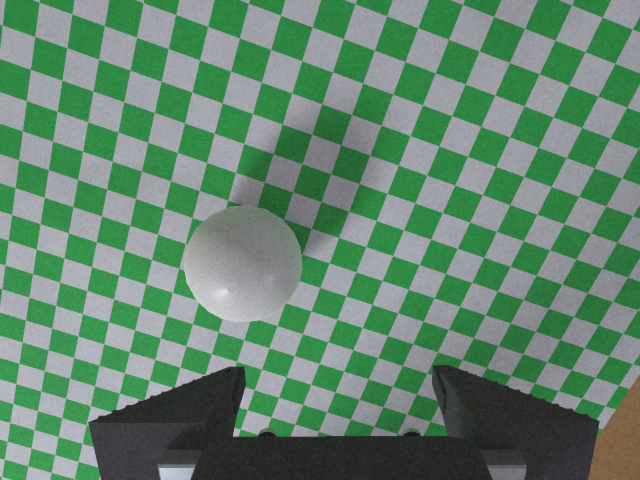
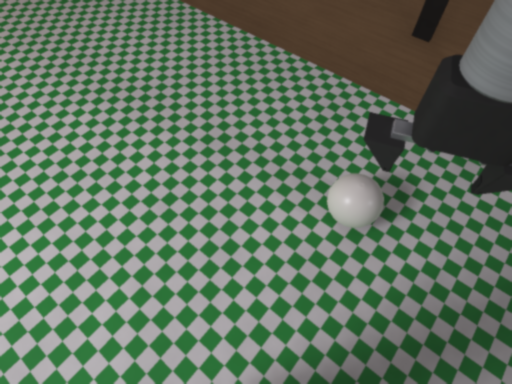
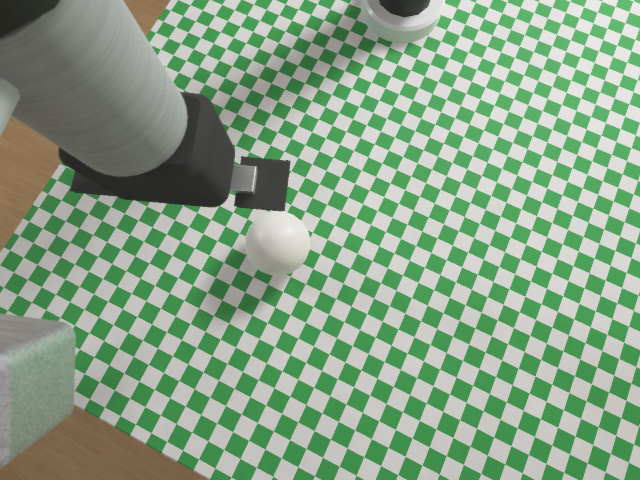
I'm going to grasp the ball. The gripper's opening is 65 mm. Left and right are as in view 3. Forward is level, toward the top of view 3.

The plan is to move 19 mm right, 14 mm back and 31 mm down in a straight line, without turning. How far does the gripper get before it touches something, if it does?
All the way
